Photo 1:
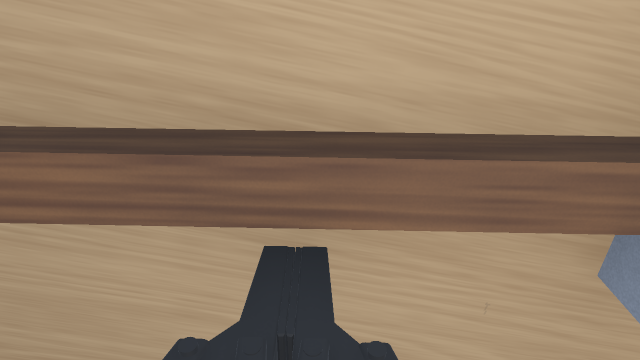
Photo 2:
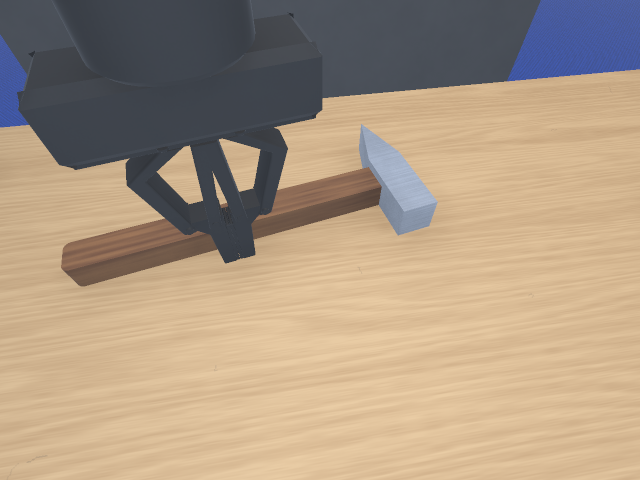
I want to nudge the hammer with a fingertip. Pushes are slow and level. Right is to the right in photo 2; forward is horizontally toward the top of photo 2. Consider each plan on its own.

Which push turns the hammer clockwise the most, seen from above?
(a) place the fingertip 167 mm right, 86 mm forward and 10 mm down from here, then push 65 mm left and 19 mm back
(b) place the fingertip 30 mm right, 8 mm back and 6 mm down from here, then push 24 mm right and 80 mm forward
(b)
